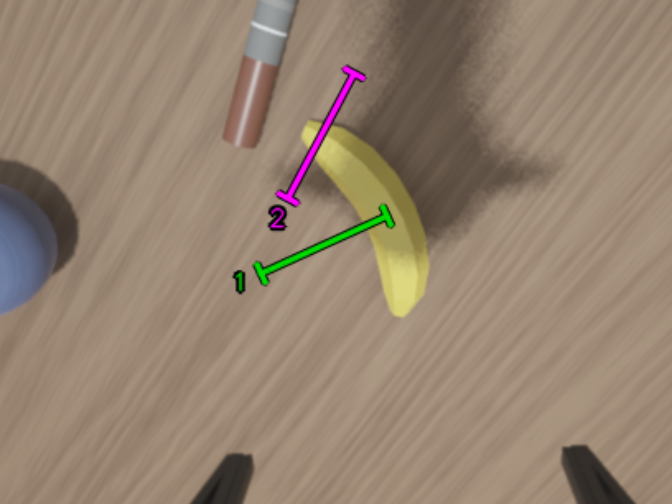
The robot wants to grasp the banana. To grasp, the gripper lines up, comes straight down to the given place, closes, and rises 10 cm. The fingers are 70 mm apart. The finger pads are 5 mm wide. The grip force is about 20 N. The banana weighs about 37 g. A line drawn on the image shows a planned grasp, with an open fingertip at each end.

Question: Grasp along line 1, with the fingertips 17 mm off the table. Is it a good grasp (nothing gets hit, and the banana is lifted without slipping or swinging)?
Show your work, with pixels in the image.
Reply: Open fingertips: (261, 273) and (386, 216)
Way in: a finger hits the banana at (388, 222).
Answer: No
